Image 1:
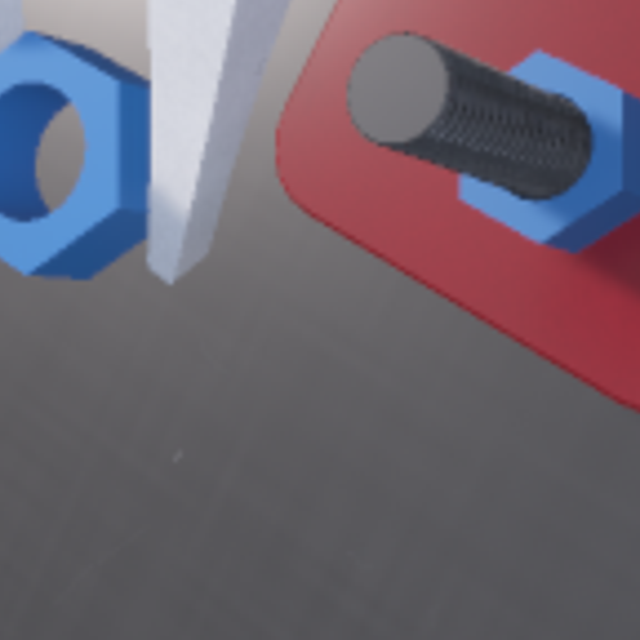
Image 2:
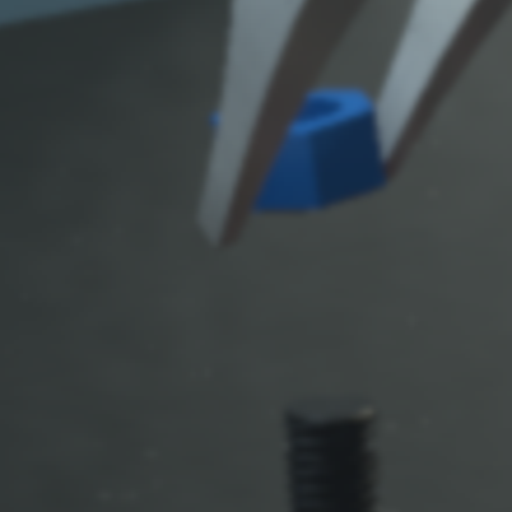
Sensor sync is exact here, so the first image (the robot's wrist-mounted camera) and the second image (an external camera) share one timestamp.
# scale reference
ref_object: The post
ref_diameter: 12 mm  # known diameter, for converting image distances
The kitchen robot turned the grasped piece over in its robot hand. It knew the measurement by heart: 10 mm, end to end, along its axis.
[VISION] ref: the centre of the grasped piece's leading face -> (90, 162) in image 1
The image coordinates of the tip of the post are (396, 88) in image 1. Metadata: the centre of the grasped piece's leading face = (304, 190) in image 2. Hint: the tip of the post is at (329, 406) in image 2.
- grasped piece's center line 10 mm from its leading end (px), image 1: (28, 151)
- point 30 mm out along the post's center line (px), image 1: (226, 20)
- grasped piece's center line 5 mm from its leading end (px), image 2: (298, 152)
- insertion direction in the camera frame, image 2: [0.06, 0.99, 0.10]
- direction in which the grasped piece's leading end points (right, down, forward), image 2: [0.15, 0.98, 0.14]
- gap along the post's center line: 22 mm
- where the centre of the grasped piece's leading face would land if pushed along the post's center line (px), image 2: (313, 362)
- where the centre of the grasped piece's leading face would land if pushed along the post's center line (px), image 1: (221, 196)

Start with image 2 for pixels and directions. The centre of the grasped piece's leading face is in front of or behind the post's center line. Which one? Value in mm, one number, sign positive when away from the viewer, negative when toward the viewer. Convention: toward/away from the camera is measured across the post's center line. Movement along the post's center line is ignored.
22

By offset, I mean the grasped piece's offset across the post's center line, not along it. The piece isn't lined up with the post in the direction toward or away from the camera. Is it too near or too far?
Too far

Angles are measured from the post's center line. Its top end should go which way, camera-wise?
Away from the camera.

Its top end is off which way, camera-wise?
Toward the camera.

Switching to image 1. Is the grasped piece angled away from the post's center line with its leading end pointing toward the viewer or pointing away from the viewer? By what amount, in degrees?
away, 5 degrees
